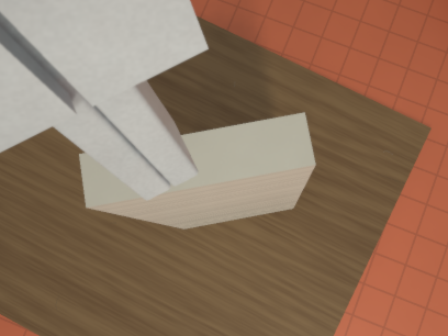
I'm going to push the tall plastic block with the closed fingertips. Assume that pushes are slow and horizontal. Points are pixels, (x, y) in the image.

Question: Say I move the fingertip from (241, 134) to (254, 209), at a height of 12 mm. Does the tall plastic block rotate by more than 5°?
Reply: Yes
